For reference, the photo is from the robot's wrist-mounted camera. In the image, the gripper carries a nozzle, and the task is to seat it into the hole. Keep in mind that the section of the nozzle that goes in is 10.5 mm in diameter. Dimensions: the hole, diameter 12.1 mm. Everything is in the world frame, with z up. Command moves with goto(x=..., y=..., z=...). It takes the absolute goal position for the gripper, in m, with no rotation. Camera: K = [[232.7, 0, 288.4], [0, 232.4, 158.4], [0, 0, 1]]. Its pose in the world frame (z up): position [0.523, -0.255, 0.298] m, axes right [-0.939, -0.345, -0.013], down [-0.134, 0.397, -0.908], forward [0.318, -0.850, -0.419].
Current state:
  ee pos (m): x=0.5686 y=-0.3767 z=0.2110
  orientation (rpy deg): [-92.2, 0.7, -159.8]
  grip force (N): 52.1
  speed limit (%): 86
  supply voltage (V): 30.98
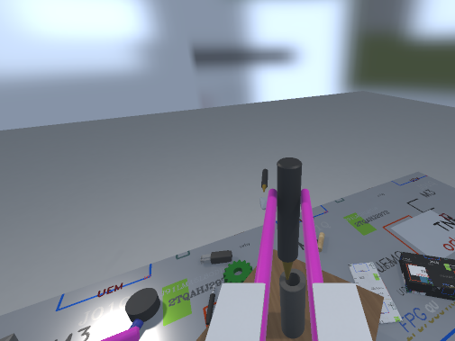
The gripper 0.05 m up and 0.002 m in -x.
goto(x=0.5666, y=-0.3767, z=0.2610)
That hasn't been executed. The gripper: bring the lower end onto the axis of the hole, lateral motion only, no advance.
goto(x=0.5646, y=-0.3778, z=0.2110)
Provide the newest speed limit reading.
86%
